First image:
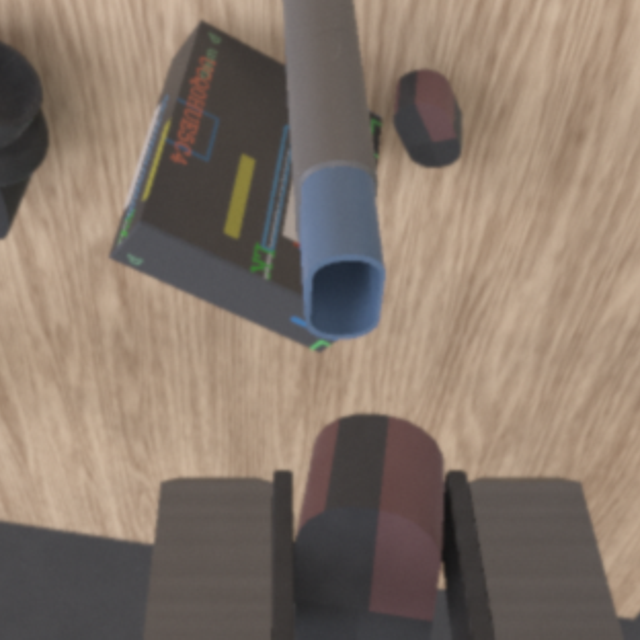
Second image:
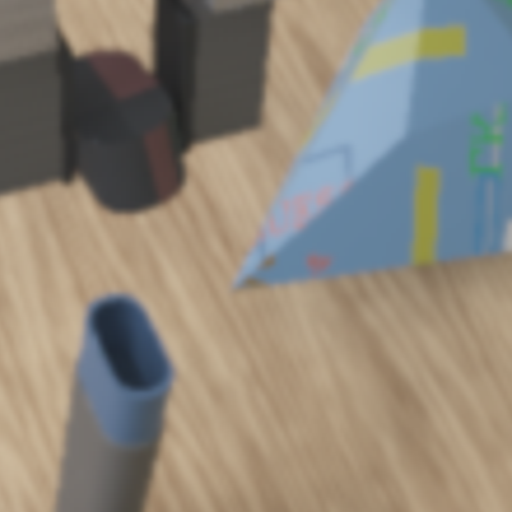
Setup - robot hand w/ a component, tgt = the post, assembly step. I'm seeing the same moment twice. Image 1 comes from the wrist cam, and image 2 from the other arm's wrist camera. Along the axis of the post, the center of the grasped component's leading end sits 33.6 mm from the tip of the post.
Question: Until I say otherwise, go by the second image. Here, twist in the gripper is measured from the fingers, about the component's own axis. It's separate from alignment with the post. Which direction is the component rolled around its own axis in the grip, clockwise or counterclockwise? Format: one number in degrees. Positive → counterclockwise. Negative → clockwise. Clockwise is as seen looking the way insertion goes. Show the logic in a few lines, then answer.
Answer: Across its leading end, its midline runs from (83, 183) to (170, 148)
Square in the fingers, that would run from (83, 183) to (169, 147)
So it's rolled about 1° clockwise
Answer: -1
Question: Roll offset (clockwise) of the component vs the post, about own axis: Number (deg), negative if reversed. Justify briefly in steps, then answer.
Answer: Across its leading end, its midline runs from (83, 183) to (170, 148)
Matched to the post, that would run from (83, 183) to (170, 148)
So it's rolled about 0°
Answer: 0
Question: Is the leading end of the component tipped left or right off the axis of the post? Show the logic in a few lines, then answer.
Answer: Leading end at (126, 165)
10 mm back along its center line: (112, 111)
If it were straight, that would be at (133, 121)
The difference has a component of 23.0 px left
At about 6.92 px/mm, that's 23.0 / 6.92 = 3.3 mm
Its rear end leans asin(3.3 / 10) = 19° that way, so its leading end points right
Answer: right
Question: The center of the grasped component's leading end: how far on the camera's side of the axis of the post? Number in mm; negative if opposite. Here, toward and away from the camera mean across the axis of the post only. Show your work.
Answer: The second image: leading end at (126, 165), post at (129, 344)
The first image: leading end at (374, 495), post at (344, 299)
Let g be the gap along the axis, d the offset away from the second image's camera, and s the offset to the right in the second image
s ≈ -5.3 mm
In the second image it looks 26.3 mm out along the axis: 0.55 g + 0.84 d + 0.02 s = 26.3
In the first image it looks 21.8 mm out along the axis: 0.83 g - 0.45 d + 0.33 s = 21.8
Solving: g = 33.5 mm, d = 9.5 mm
Answer: -9.5
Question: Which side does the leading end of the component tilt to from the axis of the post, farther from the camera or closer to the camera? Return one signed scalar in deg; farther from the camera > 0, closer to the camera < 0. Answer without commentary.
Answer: -11
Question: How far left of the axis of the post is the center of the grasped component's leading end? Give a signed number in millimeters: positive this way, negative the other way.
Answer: 5.3
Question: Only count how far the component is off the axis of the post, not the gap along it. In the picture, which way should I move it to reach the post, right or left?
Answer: right
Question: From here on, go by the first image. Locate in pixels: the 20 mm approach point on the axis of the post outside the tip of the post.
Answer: (356, 429)
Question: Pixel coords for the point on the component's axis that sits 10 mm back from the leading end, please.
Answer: (365, 569)
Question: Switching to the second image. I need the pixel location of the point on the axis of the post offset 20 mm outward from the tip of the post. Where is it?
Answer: (143, 274)
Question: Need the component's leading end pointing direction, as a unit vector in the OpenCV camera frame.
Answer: [0.16, 0.69, 0.71]
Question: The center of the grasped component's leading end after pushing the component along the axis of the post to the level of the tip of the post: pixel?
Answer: (106, 292)
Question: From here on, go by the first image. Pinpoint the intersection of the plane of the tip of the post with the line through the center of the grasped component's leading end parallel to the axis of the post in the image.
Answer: (349, 253)
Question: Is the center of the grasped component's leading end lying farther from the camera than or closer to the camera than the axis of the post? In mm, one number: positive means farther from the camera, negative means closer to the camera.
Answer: -10.8
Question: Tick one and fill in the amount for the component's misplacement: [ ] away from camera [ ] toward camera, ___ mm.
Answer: Toward camera, 10.8 mm
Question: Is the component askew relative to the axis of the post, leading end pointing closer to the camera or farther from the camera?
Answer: farther
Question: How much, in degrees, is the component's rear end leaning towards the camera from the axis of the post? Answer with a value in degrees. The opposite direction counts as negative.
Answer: 20
